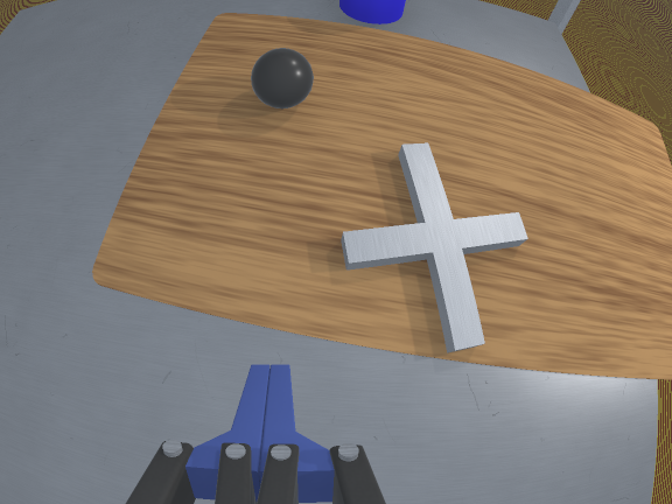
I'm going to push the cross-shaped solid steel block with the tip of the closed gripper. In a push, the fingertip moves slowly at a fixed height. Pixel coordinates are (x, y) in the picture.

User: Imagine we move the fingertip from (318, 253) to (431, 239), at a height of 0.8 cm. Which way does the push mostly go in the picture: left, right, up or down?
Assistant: right

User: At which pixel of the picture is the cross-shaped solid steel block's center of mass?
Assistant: (440, 239)

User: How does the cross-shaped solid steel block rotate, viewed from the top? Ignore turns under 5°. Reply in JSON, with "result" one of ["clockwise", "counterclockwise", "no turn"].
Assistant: {"result": "no turn"}
